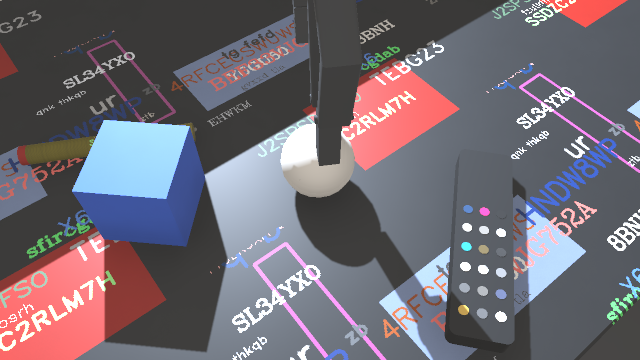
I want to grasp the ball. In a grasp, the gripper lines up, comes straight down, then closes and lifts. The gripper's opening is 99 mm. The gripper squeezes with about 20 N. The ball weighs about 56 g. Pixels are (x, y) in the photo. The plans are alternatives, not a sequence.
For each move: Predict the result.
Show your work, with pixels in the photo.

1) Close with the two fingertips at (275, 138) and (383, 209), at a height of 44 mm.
Way in: clear.
The fingers overlap it by 12 mm from their tips.
They meet a corner or a slope.
That's too steep for friction to hold.
Answer: It slips out of the fingers as they lift.

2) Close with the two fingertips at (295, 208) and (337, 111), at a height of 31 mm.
Way in: clear.
The fingers overlap it by 26 mm from their tips.
Width at the pads: 55 mm
Once gripped, the pads press on it about 10° from head-on.
Weight: about 56 g
Center of mass: (317, 160), 1 mm horizontally from the middle of where it's gripped
The pads can hold that.
Answer: It's held firmly, and lifts cleanly.

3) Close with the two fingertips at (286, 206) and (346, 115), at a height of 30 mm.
Way in: clear.
The fingers overlap it by 26 mm from their tips.
Width at the pads: 55 mm
Once gripped, the pads press on it about 10° from head-on.
Weight: about 56 g
Center of mass: (317, 160), 1 mm horizontally from the middle of where it's gripped
The pads can hold that.
Answer: It's held firmly, and lifts cleanly.
